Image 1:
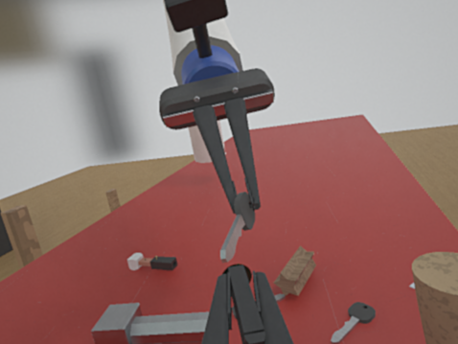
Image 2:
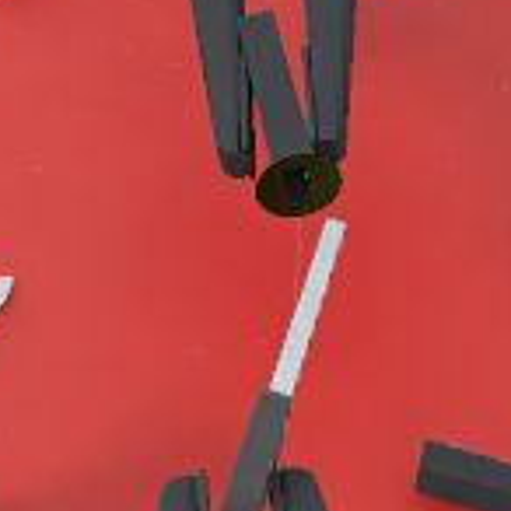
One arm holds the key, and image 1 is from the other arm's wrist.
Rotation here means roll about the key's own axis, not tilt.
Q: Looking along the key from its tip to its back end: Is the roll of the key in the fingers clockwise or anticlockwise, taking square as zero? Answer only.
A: Anticlockwise
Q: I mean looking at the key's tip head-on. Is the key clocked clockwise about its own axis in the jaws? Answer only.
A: No
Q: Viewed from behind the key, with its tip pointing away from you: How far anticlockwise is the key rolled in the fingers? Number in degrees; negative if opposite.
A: -9
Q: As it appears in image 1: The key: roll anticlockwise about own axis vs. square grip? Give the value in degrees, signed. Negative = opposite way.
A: 9
